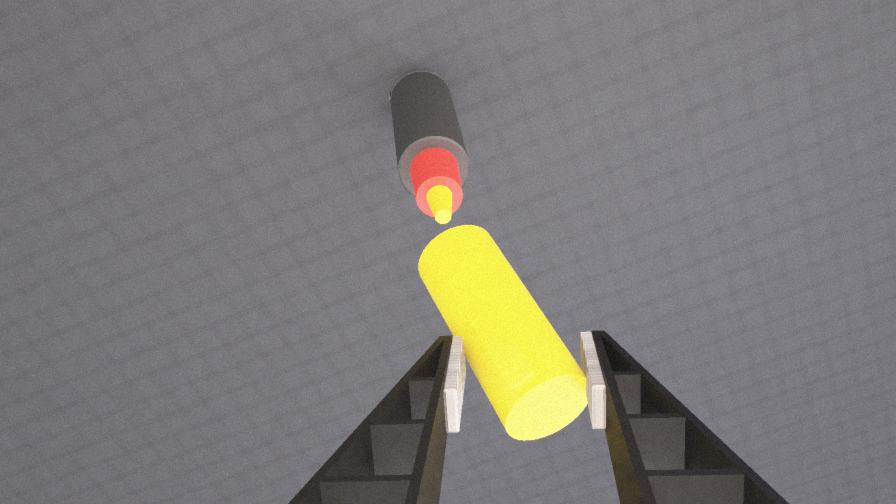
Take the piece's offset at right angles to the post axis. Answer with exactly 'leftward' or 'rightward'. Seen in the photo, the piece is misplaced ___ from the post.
rightward
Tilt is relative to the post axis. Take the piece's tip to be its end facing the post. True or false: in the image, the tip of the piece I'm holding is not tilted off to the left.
False
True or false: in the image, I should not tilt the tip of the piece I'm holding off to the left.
True
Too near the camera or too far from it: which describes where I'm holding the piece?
Too near the camera.
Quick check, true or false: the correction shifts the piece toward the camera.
False
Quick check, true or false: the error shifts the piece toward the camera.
True
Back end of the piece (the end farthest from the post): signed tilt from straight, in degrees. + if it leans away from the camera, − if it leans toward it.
13°
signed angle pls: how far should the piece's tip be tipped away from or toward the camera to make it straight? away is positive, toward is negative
+13°
